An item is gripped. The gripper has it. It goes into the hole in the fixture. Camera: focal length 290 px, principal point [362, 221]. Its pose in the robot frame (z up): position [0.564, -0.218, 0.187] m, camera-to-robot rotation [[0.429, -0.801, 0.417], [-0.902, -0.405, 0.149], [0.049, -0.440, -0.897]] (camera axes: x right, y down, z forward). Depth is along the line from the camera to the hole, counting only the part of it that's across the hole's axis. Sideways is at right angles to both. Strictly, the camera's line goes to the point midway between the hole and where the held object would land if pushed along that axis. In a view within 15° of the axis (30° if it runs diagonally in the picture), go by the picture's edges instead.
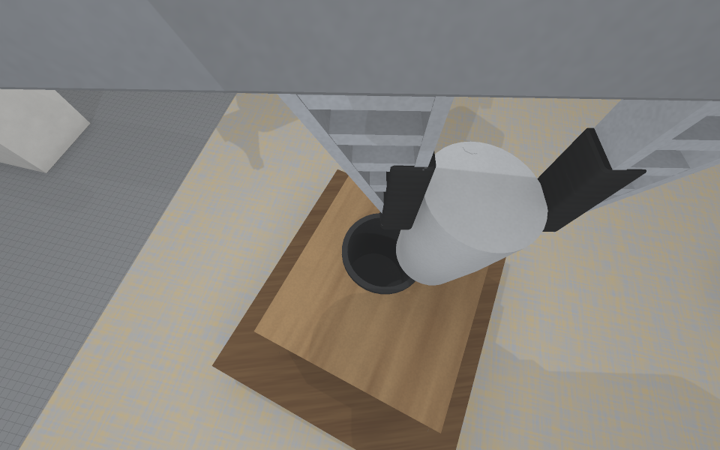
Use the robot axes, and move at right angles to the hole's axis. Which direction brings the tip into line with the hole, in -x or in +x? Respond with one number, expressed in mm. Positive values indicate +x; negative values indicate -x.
-5
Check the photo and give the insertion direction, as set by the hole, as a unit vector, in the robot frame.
[0.00, 0.00, -1.00]
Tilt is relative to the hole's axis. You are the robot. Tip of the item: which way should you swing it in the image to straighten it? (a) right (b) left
a
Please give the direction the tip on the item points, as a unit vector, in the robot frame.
[-0.01, 0.05, -1.00]
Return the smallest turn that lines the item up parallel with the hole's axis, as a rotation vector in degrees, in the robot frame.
[-3, 0, 0]
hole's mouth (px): [384, 250]
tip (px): [428, 252]
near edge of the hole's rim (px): [366, 281]
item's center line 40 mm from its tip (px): [475, 202]
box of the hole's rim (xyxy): [347, 217, 420, 286]
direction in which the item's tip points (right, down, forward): [-0.10, 0.42, 0.90]
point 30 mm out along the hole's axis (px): [395, 217]
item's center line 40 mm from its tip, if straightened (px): [467, 200]
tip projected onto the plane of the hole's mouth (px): [424, 257]
